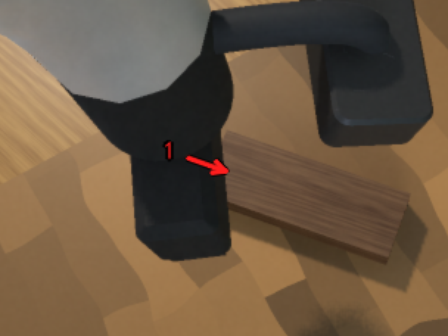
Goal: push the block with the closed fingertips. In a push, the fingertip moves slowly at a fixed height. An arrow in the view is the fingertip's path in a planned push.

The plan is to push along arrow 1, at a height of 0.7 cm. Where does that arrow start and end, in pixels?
From [188, 158] to [225, 171]

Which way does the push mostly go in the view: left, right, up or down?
right

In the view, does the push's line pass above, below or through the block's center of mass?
Through it

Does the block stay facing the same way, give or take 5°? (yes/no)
yes
